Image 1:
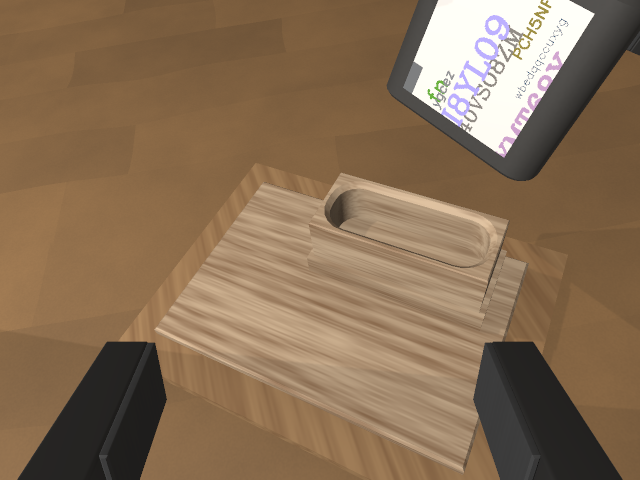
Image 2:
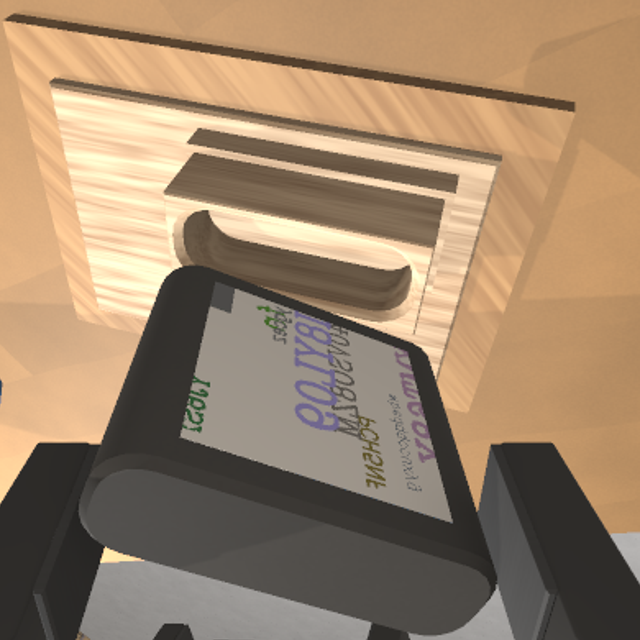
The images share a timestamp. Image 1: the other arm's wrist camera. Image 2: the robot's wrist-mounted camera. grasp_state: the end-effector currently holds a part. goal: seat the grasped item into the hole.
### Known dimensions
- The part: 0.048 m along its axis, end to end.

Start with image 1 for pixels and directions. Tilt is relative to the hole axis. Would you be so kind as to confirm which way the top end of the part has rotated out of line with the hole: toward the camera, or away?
Away

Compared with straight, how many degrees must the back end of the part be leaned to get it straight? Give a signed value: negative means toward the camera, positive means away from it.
-10°

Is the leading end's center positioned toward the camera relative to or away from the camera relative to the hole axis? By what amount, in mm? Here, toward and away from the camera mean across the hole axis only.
Away, 9 mm

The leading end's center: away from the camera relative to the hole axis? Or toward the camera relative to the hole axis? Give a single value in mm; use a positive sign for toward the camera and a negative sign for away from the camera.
-9

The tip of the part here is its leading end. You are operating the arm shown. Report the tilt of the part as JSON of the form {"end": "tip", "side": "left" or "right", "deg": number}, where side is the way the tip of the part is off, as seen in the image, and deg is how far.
{"end": "tip", "side": "left", "deg": 18}

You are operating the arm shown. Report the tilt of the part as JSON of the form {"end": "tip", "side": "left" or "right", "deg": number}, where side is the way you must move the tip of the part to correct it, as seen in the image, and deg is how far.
{"end": "tip", "side": "right", "deg": 18}

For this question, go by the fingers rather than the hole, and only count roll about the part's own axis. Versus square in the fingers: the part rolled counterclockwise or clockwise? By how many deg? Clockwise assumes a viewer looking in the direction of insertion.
Clockwise, 23 degrees

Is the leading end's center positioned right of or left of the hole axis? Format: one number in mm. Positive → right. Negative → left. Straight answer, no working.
12

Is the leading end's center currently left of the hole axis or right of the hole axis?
Right

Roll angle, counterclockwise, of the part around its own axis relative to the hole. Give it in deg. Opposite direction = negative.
-19

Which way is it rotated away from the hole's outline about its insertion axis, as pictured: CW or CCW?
CW
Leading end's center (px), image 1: (458, 128)
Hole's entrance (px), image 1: (407, 221)
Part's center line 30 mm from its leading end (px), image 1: (510, 28)
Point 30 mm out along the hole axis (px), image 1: (411, 154)
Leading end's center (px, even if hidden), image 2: (295, 338)
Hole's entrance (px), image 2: (291, 266)
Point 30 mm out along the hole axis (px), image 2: (249, 358)
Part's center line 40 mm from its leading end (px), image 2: (295, 507)
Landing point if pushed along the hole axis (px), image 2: (337, 233)
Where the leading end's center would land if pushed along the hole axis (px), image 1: (446, 204)
